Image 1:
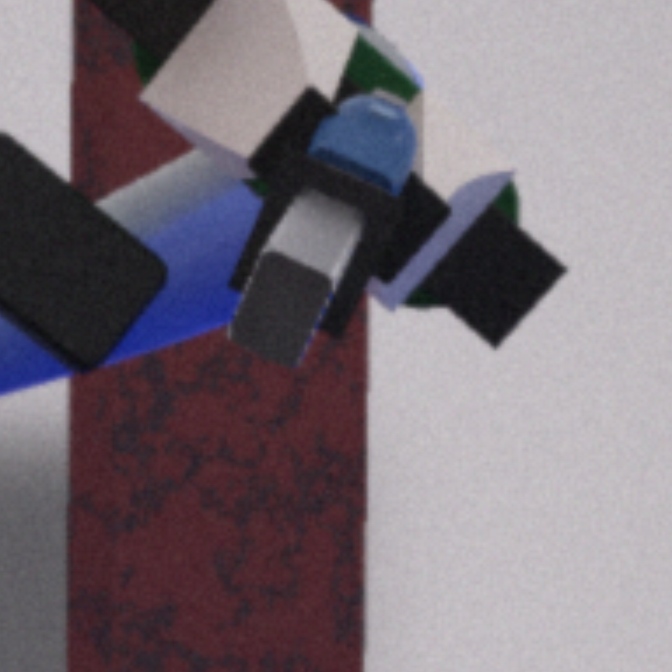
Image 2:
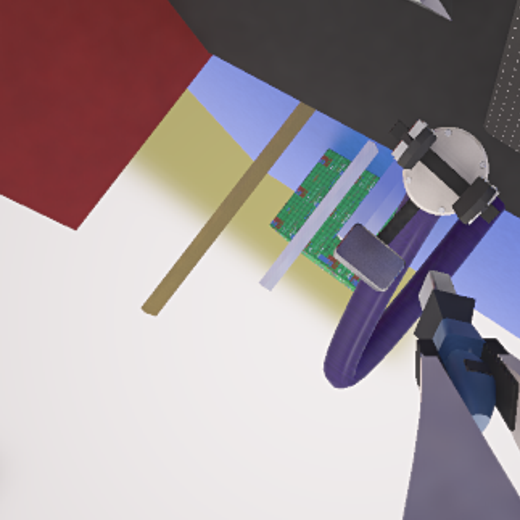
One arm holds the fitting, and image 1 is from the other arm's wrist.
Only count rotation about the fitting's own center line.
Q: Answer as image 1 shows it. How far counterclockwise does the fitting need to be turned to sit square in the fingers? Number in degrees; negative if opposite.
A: -17
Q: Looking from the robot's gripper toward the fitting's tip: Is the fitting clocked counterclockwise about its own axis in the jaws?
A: no
